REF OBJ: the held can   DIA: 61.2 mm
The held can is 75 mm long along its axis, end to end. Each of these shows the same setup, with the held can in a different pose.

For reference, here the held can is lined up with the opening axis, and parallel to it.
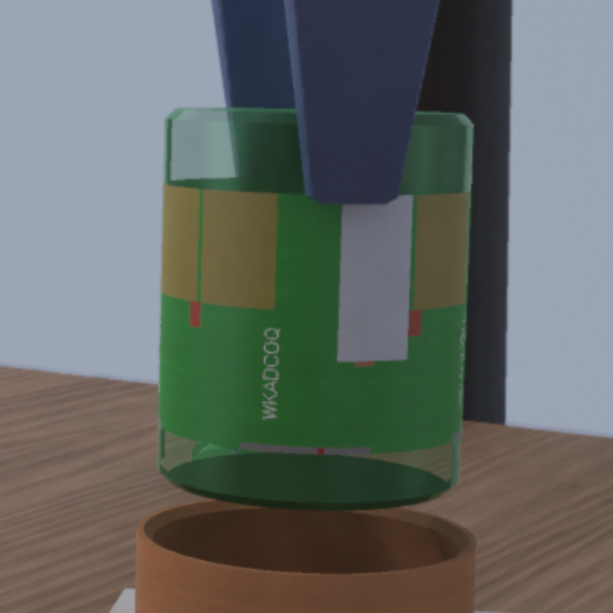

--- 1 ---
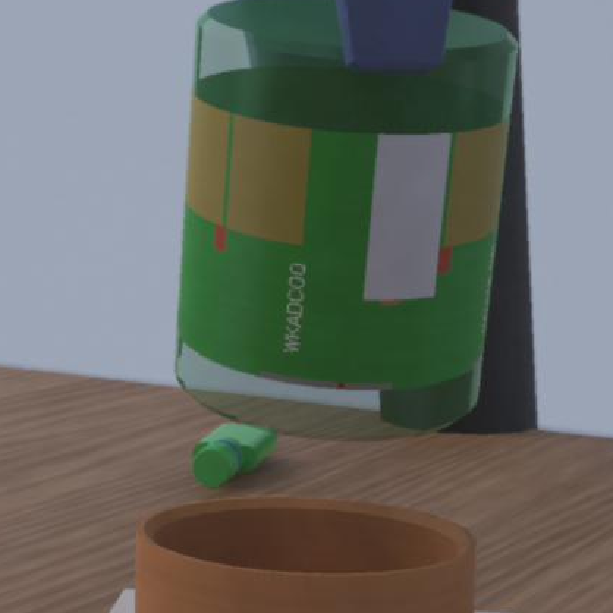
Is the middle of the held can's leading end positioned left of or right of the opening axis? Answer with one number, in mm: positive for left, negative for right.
-3

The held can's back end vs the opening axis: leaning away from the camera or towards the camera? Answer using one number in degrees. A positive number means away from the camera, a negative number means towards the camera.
-11.3

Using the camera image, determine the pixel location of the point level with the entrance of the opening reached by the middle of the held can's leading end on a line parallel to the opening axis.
(319,532)

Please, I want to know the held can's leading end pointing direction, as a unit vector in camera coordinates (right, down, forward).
[-0.05, 0.95, 0.30]

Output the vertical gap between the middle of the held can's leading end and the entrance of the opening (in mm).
30 mm

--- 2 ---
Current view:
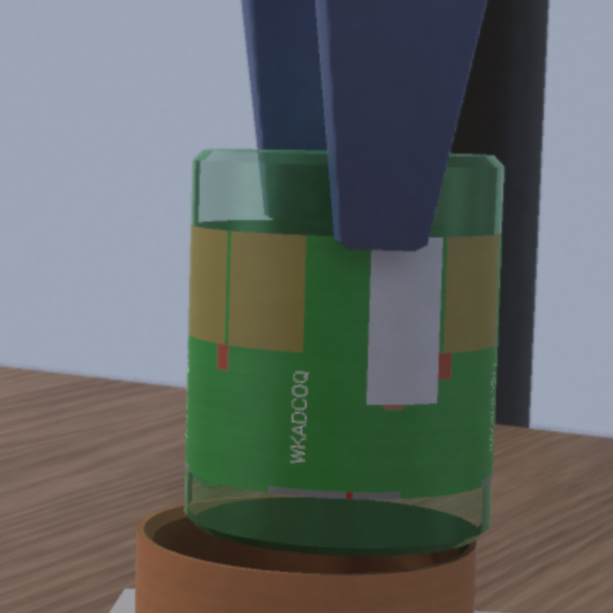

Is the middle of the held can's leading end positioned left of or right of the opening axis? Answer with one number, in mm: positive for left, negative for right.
-6

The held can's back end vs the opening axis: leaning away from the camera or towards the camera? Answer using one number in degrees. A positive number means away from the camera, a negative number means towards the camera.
1.3

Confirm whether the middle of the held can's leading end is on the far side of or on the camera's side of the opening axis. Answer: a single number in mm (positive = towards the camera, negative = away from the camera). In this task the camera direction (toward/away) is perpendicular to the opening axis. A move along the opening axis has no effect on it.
4

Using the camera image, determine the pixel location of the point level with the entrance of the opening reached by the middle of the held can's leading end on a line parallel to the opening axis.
(335,538)

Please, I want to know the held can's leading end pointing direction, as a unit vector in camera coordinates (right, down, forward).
[-0.02, 1.00, 0.09]

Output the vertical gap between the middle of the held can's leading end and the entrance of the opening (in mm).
3 mm

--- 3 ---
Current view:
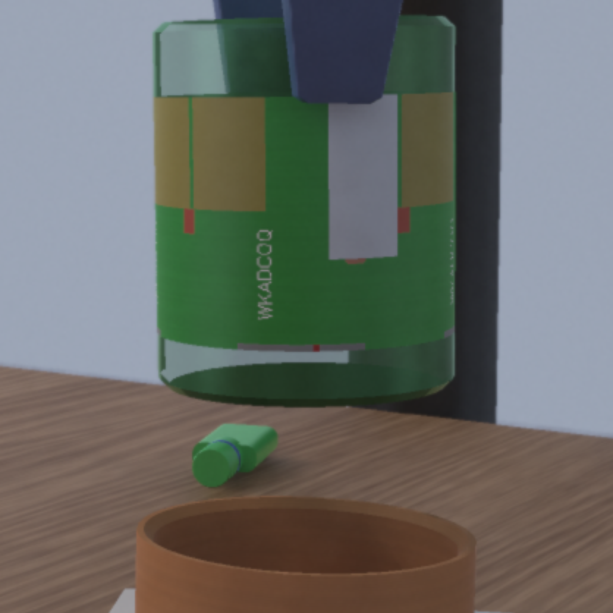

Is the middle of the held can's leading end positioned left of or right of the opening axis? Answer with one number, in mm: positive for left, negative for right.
1

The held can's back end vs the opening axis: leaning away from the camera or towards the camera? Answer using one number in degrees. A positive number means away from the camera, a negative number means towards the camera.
-0.6

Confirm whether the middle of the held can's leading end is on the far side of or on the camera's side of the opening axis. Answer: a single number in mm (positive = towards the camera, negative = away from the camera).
-10

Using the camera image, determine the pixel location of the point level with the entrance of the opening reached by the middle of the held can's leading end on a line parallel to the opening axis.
(301,521)

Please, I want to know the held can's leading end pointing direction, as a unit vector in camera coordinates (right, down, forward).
[0.02, 0.99, 0.11]

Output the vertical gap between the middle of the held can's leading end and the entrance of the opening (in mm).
29 mm

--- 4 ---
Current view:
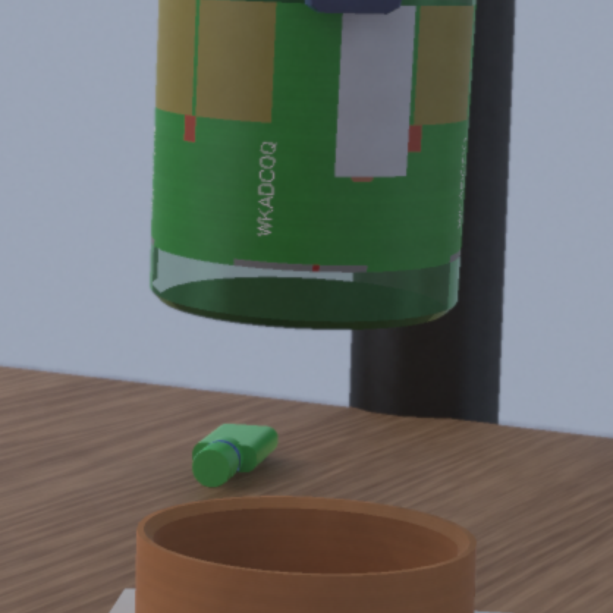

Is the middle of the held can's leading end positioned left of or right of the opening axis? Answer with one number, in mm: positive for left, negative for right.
2

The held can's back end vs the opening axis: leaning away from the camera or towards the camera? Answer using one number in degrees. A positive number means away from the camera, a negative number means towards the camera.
-3.9

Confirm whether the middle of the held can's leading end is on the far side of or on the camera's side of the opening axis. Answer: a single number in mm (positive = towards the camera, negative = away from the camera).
3

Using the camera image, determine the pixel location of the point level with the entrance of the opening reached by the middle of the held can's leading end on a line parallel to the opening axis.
(294,535)

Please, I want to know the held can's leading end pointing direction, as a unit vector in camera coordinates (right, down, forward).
[-0.03, 0.98, 0.18]

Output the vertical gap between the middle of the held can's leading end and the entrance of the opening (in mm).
48 mm

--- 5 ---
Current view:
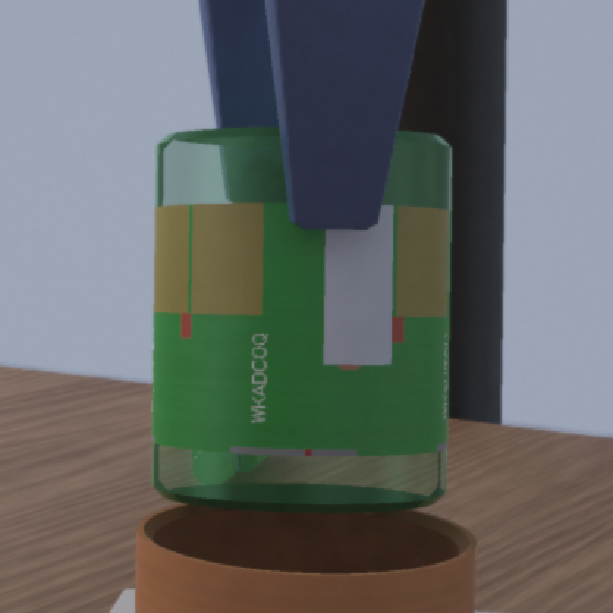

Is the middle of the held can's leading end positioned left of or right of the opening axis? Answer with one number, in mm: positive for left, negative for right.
2

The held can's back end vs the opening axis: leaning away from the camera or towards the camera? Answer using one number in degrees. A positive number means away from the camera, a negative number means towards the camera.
6.1

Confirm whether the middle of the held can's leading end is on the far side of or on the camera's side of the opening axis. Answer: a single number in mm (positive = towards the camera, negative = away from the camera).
-8

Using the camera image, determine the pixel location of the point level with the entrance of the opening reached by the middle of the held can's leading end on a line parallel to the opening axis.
(296,522)

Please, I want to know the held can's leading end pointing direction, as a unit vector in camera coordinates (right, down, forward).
[-0.01, 1.00, 0.00]

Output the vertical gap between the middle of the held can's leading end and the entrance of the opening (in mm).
5 mm

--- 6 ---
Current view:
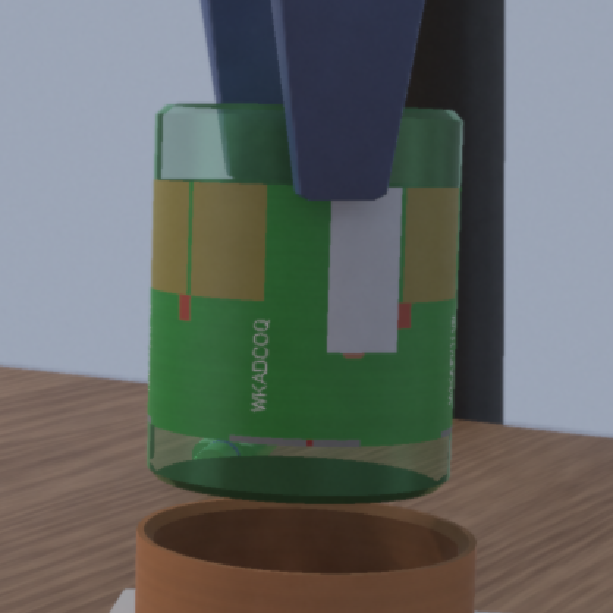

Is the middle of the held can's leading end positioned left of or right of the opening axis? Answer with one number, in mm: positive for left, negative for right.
2

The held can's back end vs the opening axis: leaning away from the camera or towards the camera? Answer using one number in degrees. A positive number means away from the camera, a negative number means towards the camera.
2.0

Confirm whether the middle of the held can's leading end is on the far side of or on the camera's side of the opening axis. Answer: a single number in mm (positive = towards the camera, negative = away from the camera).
2

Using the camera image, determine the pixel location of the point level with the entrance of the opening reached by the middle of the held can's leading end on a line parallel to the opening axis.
(295,533)

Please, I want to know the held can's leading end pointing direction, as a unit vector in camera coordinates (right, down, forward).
[-0.02, 1.00, 0.07]

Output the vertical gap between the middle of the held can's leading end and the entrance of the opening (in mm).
12 mm

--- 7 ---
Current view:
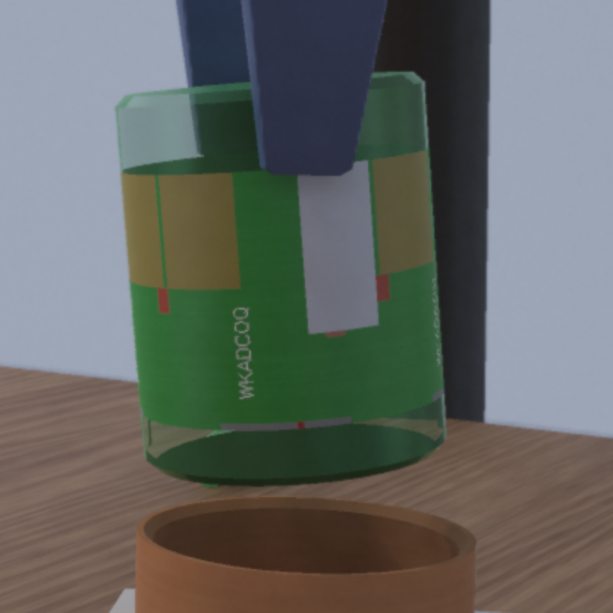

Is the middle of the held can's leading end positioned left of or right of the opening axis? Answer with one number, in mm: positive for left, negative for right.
3

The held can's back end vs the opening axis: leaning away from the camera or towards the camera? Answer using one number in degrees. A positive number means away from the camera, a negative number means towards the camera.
-1.5

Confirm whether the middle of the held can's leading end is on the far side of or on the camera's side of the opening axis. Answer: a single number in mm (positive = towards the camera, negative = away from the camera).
1

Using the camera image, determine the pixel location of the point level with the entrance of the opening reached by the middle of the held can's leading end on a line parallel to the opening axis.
(292,532)

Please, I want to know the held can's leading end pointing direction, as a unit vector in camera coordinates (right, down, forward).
[0.08, 0.99, 0.12]

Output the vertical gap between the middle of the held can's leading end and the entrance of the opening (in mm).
17 mm
